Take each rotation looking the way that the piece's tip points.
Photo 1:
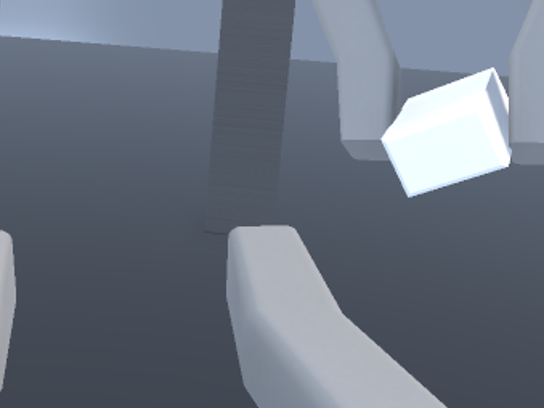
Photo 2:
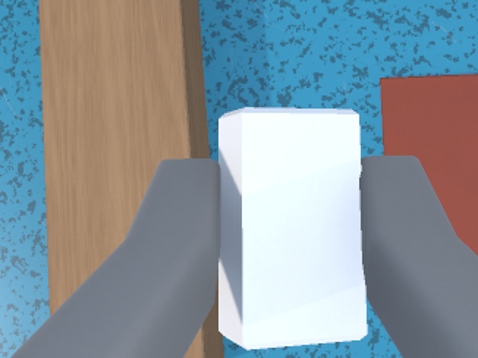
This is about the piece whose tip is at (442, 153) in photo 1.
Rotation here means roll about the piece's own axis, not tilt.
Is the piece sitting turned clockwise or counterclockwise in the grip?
Clockwise
